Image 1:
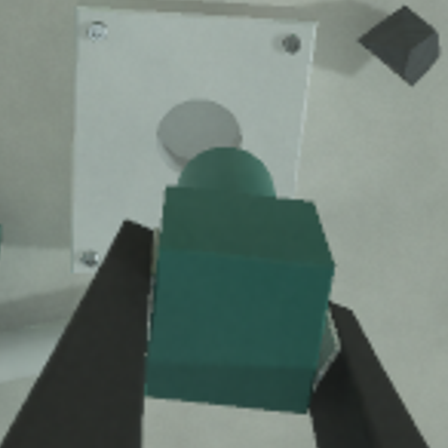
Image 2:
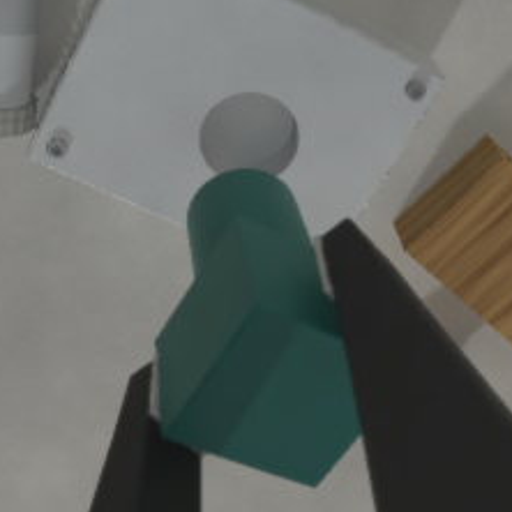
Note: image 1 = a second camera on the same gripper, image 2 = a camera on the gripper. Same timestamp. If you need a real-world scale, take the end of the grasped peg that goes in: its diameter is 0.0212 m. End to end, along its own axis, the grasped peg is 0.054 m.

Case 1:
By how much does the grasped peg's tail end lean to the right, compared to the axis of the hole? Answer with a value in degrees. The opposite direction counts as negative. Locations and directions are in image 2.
4

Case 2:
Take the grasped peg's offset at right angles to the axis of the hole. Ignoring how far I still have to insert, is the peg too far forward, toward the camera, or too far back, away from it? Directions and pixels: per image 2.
It's too far back.

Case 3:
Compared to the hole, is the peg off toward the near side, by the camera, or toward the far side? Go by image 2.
Toward the far side, 4 mm.
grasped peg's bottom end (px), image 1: x=225, y=192
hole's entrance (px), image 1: x=198, y=139
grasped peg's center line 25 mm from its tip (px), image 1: x=229, y=246
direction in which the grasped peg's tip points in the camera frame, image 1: [0.02, -0.28, 0.96]
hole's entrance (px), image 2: x=249, y=139
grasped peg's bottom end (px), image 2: x=242, y=219
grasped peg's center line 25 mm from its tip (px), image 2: x=261, y=292
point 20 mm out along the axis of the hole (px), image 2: x=255, y=180
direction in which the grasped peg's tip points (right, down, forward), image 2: [-0.09, -0.36, 0.93]
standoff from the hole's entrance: 27 mm
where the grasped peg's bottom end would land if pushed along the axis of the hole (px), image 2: x=235, y=158
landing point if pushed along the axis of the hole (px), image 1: x=219, y=142
